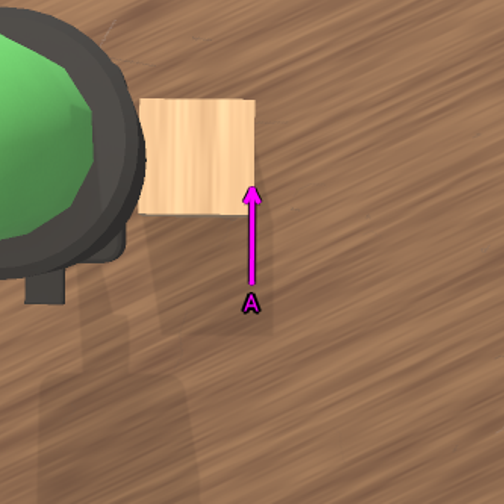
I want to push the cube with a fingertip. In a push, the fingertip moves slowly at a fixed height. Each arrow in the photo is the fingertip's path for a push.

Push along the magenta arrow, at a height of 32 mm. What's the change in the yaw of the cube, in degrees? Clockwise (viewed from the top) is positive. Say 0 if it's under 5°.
-22
